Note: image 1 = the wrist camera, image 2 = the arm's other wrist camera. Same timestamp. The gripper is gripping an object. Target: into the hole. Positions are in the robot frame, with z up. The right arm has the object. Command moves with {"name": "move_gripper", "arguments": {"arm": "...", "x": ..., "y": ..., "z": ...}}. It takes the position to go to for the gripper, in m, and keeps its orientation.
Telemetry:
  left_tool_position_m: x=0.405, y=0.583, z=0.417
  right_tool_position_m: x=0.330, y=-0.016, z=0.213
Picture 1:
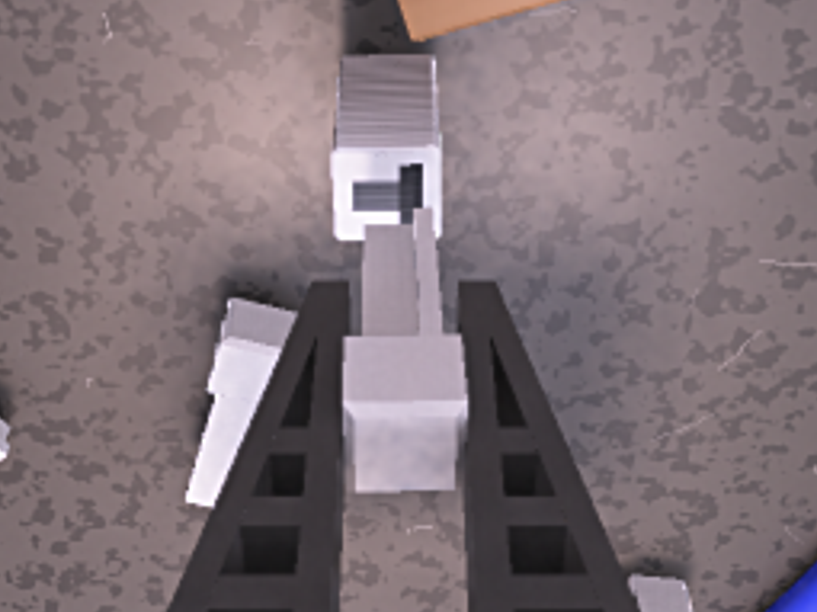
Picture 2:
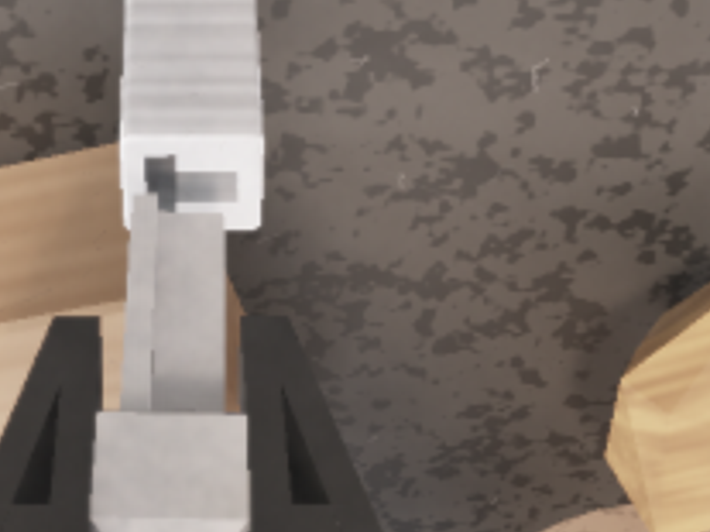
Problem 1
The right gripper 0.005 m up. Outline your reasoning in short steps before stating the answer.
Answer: Now at x=0.330, y=-0.016, z=0.213
Move by x=0.000, y=0.000, z=0.005
x: 0.330 + 0.000 = 0.330
y: -0.016 + 0.000 = -0.016
z: 0.213 + 0.005 = 0.218
Final answer: {"name": "move_gripper", "arguments": {"arm": "right", "x": 0.330, "y": -0.016, "z": 0.218}}
